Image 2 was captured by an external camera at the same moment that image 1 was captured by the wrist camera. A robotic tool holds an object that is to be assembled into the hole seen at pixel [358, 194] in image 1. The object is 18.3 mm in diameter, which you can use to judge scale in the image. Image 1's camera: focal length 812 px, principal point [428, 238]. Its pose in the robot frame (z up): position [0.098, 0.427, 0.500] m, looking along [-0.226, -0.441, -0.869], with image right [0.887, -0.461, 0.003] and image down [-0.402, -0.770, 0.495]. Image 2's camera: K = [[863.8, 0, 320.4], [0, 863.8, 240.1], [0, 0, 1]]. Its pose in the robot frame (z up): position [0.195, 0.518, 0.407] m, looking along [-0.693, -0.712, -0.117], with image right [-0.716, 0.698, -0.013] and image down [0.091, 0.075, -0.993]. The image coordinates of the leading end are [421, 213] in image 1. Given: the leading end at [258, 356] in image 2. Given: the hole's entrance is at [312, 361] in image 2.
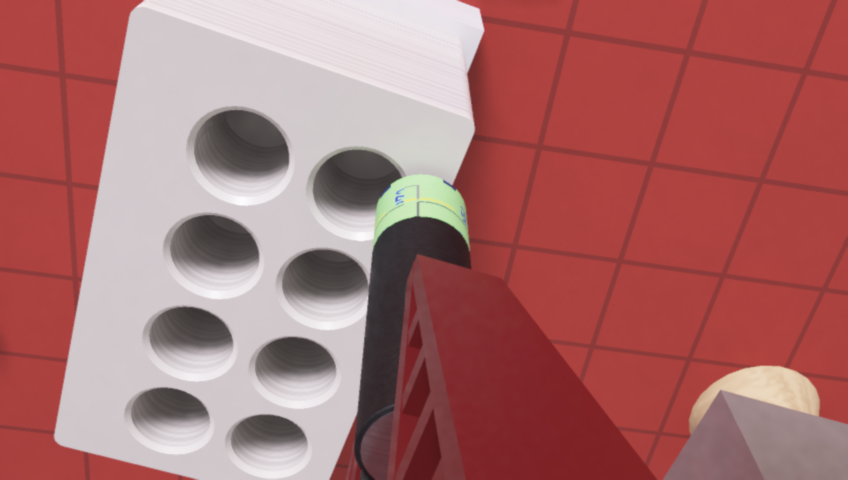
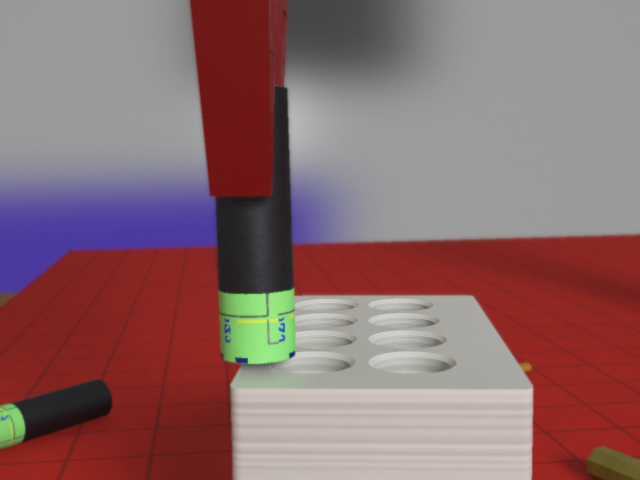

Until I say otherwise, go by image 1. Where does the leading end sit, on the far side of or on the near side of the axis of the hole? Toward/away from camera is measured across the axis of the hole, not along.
Far side
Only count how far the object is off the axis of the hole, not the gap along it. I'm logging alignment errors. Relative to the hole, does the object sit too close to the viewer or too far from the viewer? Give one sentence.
It sits too far from the viewer.
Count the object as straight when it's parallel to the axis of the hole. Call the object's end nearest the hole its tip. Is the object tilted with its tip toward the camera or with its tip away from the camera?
It's tilted 2° with its tip toward the camera.
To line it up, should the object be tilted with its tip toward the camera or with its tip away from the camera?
Tilt it 2° with its tip away from the camera.
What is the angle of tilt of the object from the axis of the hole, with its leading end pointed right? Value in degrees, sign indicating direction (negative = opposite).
-1
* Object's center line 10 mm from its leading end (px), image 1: [421, 239]
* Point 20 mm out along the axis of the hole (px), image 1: [350, 244]
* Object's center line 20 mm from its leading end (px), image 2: [255, 275]
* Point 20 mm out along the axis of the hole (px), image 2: [311, 281]
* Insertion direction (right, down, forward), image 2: [0.01, 0.99, 0.12]
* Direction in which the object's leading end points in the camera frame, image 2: [0.03, 1.00, 0.09]
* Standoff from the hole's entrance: 1.6 mm
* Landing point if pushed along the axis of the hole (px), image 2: [258, 362]
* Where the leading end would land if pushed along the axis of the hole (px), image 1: [421, 210]
